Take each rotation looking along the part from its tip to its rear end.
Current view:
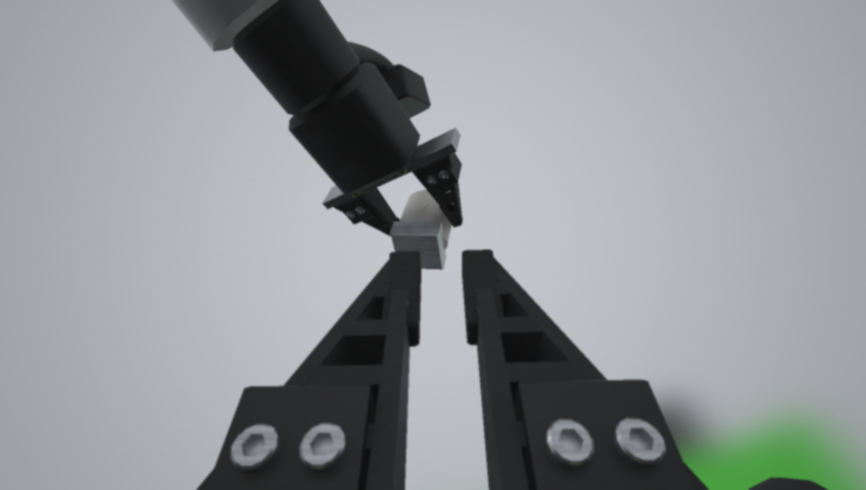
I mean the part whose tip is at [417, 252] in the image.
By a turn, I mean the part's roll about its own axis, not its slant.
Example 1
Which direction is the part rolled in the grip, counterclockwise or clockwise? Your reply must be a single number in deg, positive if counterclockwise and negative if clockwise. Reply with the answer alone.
-24.5
